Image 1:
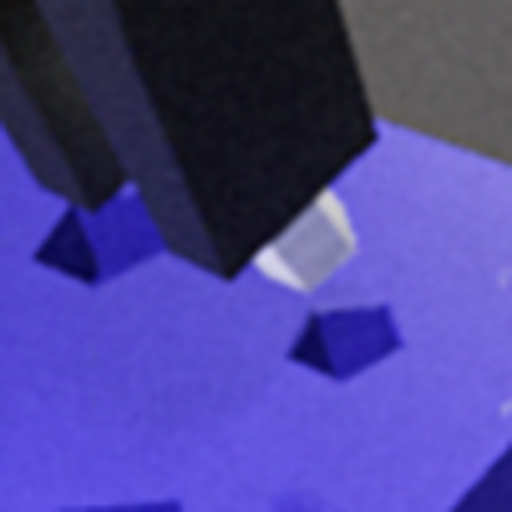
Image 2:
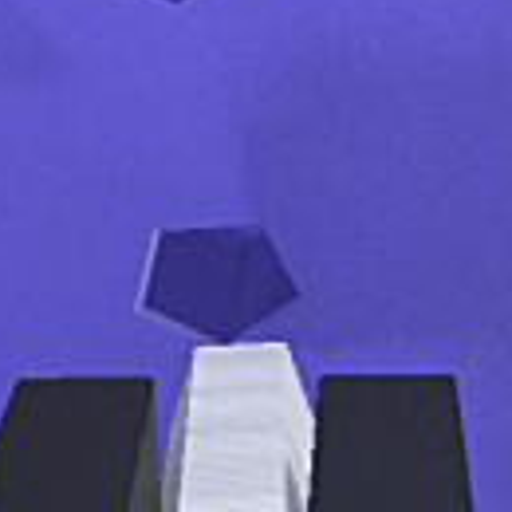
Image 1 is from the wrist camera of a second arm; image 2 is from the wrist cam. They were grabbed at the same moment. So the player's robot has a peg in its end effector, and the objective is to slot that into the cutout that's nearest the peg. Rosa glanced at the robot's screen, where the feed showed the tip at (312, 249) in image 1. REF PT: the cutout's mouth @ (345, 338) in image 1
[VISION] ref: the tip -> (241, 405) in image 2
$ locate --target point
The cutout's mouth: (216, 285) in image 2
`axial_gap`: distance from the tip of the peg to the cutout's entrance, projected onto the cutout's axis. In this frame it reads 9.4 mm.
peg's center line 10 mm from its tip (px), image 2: (237, 493)
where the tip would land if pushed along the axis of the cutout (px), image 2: (253, 298)
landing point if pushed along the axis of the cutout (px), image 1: (334, 321)
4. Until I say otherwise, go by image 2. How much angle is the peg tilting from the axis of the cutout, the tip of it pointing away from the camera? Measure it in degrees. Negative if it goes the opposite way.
19
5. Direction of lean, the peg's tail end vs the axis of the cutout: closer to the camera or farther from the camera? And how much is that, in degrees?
closer, 19 degrees
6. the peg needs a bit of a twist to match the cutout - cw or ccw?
ccw
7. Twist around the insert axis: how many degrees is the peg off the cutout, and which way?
4°, clockwise
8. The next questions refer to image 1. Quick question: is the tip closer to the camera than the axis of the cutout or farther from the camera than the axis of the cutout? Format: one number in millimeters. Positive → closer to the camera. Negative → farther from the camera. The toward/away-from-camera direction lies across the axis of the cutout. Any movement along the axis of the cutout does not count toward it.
-2.9
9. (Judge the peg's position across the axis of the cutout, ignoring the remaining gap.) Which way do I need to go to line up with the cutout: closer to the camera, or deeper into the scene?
Closer to the camera.
